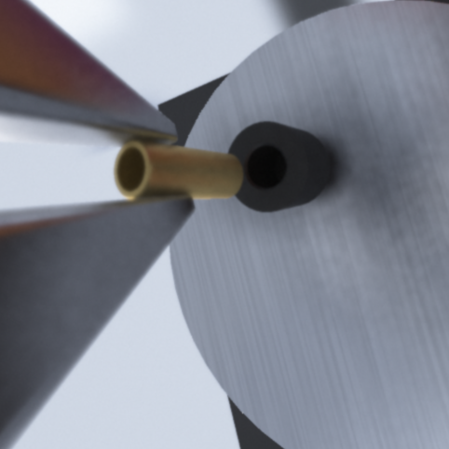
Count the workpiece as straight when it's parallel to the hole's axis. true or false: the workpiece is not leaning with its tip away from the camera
true

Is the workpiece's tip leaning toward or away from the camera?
It's leaning toward the camera.

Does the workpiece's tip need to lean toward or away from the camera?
It needs to lean away from the camera.

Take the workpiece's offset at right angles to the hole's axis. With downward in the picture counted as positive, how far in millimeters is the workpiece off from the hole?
+1.7 mm

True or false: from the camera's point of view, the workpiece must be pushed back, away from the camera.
False

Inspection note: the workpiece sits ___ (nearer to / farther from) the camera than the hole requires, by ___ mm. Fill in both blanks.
Farther from, 4.4 mm

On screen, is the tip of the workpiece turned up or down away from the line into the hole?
down

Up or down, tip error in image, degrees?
Down 3°
